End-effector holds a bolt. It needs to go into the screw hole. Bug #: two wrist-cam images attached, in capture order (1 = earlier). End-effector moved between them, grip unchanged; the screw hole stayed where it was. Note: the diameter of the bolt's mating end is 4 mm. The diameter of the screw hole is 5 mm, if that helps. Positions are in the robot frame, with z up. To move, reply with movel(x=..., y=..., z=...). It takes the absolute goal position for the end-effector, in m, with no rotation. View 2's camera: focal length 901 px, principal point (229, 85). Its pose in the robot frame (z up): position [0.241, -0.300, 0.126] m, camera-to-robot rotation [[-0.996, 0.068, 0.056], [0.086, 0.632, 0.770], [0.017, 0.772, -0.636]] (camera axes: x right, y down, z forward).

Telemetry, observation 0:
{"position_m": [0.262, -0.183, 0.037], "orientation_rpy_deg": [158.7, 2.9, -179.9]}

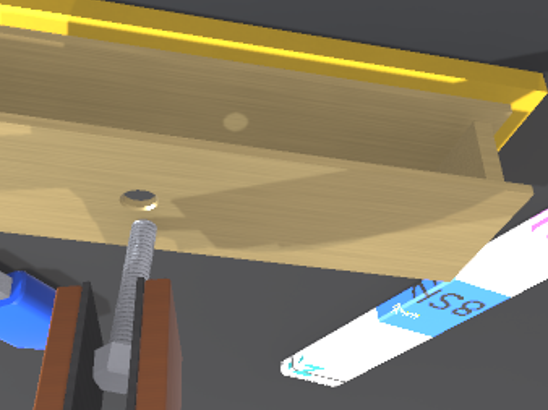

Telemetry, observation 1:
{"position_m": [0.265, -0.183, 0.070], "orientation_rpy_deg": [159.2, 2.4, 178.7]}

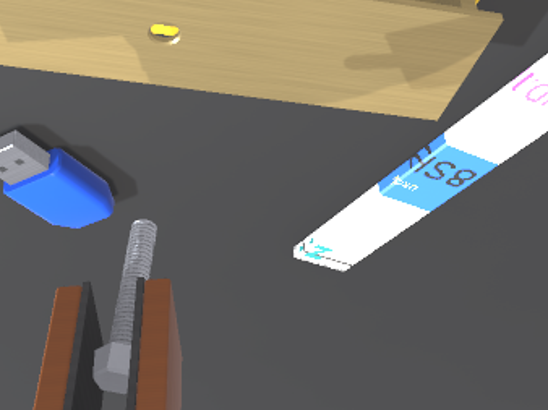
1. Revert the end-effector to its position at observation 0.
movel(x=0.262, y=-0.183, z=0.037)

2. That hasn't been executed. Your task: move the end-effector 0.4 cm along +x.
movel(x=0.269, y=-0.183, z=0.070)
